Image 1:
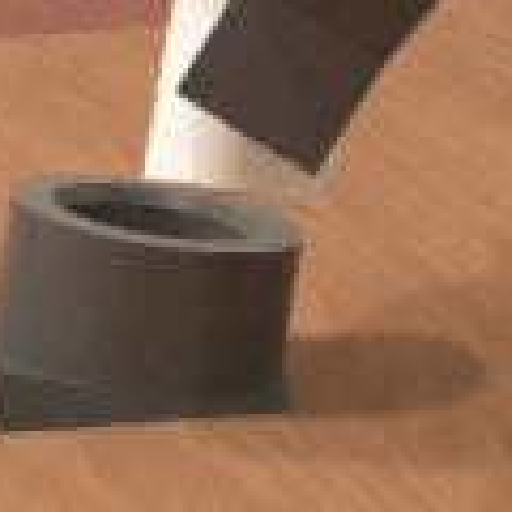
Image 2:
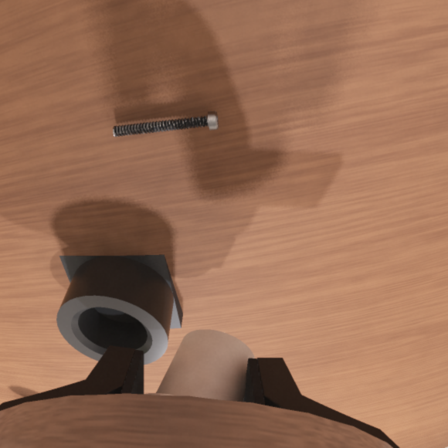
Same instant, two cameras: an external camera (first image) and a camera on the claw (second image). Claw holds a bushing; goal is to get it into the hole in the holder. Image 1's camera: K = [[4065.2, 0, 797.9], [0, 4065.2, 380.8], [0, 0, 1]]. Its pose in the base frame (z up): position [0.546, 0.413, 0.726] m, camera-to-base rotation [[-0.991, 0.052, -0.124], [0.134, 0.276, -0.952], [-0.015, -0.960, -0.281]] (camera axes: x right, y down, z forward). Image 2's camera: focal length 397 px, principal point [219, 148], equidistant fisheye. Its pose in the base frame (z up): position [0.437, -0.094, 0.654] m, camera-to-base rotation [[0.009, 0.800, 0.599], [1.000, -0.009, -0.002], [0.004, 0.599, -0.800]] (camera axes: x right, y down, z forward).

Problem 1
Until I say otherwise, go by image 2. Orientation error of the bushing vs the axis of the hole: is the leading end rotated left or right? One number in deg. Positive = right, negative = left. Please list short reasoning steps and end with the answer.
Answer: Leading end at [217, 354]
10 mm back along its center line: [207, 379]
If it were straight, that would be at [217, 381]
The difference has a component of 9.4 px left
At about 3.48 px/mm, that's 9.4 / 3.48 = 2.7 mm
Its rear end leans asin(2.7 / 10) = 16° that way, so its leading end points right
Final answer: 16
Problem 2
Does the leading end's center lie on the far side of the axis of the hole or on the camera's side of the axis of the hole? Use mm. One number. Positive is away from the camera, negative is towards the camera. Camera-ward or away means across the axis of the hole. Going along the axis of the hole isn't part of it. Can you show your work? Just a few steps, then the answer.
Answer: Image 2: leading end at [217, 354], hole at [111, 334]
Image 1: leading end at [233, 196], hole at [158, 211]
Let g be the gap along the axis, d the offset away from image 2's camera, and s the offset to the right in image 2
s ≈ 34.9 mm
In image 2 it looks -2.3 mm out along the axis: 0.81 g + 0.58 d - 0.09 s = -2.3
In image 1 it looks 9.1 mm across the axis (right is positive): -0.98 d - 0.18 s = 9.1
Solving: g = 12.3 mm, d = -15.7 mm
Final answer: -15.7
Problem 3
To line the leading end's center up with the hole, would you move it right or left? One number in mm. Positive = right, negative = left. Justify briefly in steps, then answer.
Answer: Leading end at [217, 354], hole at [111, 334]
Gap along the axis ≈ 12.0 mm
Pushed straight in, it lands at [218, 325]
Its miss has a component of 104.9 px right
Scale that way ≈ 3.0 px/mm
Offset = 104.9 / 3.0 = 35.0 mm
Final answer: -35.0
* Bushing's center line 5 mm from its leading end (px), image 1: [240, 157]
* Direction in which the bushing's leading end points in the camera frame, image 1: [-0.16, 0.99, -0.04]
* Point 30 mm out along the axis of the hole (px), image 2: [91, 407]
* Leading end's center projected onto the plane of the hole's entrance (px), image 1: [218, 286]
